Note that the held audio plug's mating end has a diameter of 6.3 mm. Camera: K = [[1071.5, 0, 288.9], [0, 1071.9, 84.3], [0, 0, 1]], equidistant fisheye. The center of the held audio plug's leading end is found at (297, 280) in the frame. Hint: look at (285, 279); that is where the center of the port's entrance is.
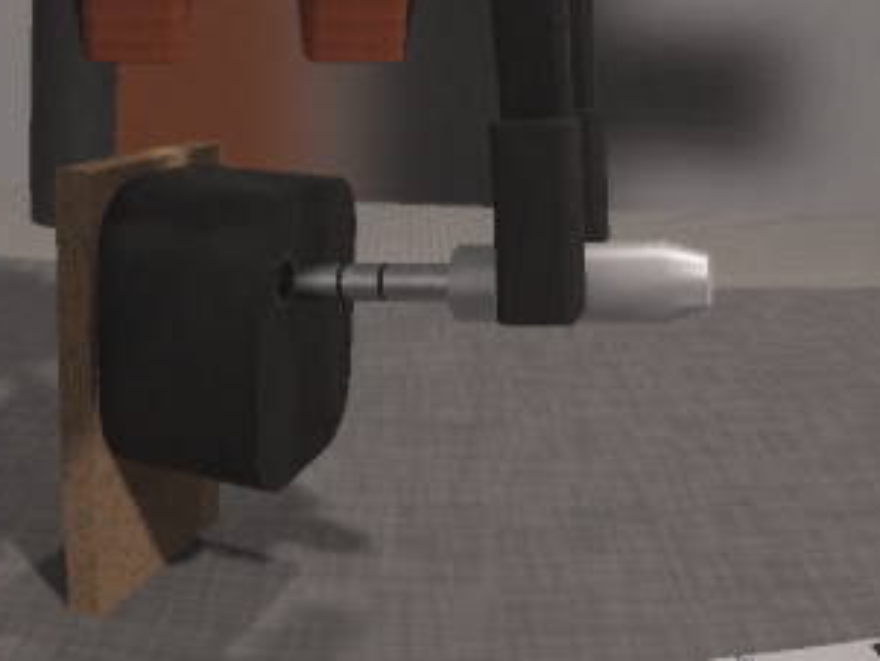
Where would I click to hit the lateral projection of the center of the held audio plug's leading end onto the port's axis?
(297, 281)
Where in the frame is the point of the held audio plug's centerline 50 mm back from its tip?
(580, 282)
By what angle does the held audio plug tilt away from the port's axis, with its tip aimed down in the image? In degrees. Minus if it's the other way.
5
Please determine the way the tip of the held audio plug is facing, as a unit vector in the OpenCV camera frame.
[-0.88, 0.07, 0.48]
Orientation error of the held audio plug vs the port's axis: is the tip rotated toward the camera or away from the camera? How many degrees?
Away, 7 deg
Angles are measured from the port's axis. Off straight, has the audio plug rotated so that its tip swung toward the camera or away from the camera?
Away from the camera
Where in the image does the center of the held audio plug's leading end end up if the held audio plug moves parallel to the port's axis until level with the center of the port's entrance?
(285, 279)
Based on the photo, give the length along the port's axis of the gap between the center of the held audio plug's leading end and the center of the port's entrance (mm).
2.3 mm
